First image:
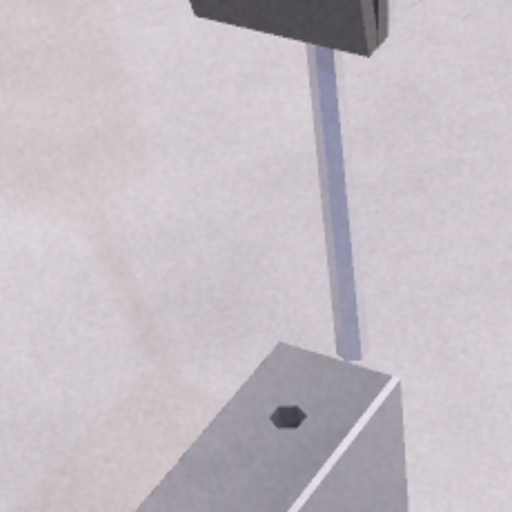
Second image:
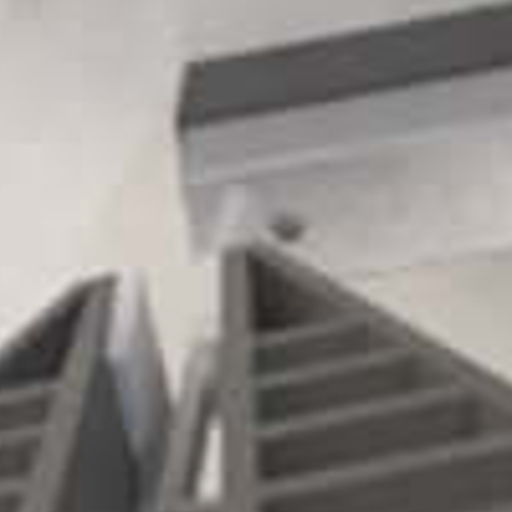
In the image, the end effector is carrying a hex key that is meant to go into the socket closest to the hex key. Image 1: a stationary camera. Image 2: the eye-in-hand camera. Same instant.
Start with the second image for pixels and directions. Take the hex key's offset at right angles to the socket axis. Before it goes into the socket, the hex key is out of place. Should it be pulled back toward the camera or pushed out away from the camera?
Pushed out
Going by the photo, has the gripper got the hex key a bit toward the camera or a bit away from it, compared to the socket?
A bit toward the camera, 4.8 mm.
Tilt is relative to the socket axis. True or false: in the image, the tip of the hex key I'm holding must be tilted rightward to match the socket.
False
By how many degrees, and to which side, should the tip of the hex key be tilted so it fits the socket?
3.6° to the left
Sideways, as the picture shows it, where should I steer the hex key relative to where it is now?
Further right
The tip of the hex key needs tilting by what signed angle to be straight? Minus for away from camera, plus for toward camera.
-4.0°
